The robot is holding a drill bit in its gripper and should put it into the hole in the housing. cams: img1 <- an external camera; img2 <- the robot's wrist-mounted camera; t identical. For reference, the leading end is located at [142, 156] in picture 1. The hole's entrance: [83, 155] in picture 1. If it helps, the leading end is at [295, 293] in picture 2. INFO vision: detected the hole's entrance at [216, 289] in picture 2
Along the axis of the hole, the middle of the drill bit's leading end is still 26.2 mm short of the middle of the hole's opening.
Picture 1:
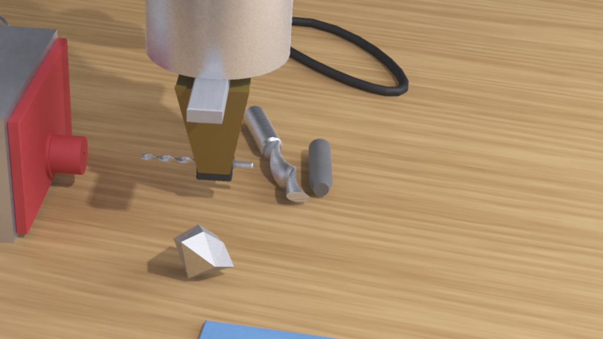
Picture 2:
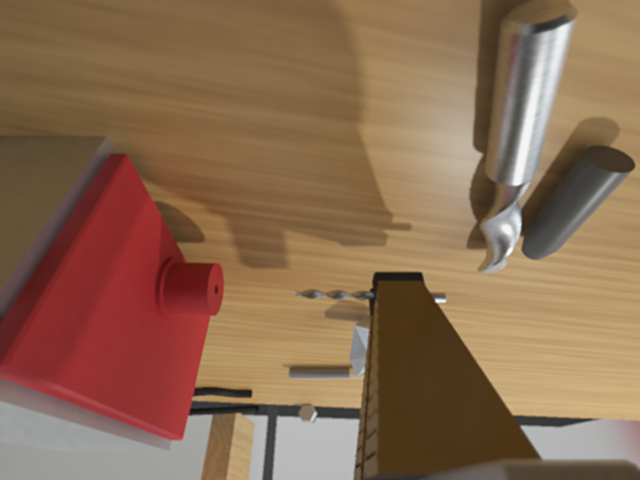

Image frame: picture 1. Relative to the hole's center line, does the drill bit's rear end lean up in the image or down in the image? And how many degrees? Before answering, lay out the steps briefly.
Leading end at [142, 156]
30 mm back along its center line: [208, 162]
If it were straight, that would be at [209, 161]
The difference has a component of 1.1 px down in the image
At about 2.24 px/mm, that's 1.1 / 2.24 = 0.5 mm
Its rear end leans asin(0.5 / 30) = 1° that way, so its leading end points up in the image
Final answer: 1° down

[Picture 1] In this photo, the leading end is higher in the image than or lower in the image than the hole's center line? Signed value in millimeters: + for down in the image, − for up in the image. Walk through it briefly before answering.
Leading end at [142, 156], hole at [83, 155]
Gap along the axis ≈ 26.2 mm
Pushed straight in, it lands at [83, 152]
Its miss has a component of 2.9 px up in the image
Scale that way ≈ 2.23 px/mm
Offset = 2.9 / 2.23 = 1.3 mm
Final answer: -1.3

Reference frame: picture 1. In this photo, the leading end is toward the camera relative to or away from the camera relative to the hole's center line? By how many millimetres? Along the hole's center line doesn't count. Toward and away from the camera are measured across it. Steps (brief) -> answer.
Picture 1: leading end at [142, 156], hole at [83, 155]
Picture 2: leading end at [295, 293], hole at [216, 289]
Let g be the gap along the axis, d the offset away from picture 1's camera, and s the offset downward in picture 1
s ≈ -1.3 mm
In picture 1 it looks 25.5 mm out along the axis: 0.98 g + 0.2 d = 25.5
In picture 2 it looks 1.3 mm across the axis (down is positive): -0.85 d - 0.52 s = 1.3
Solving: g = 26.2 mm, d = -0.7 mm
Final answer: 0.7 mm toward

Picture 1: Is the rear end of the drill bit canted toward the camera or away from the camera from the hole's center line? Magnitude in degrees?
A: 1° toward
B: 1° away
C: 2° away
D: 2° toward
D
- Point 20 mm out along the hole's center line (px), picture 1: [128, 158]
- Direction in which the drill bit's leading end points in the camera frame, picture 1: [-1.00, -0.08, 0.04]
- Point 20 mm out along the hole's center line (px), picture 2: [277, 289]
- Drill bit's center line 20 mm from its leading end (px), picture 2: [356, 295]
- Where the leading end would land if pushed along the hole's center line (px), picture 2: [215, 293]
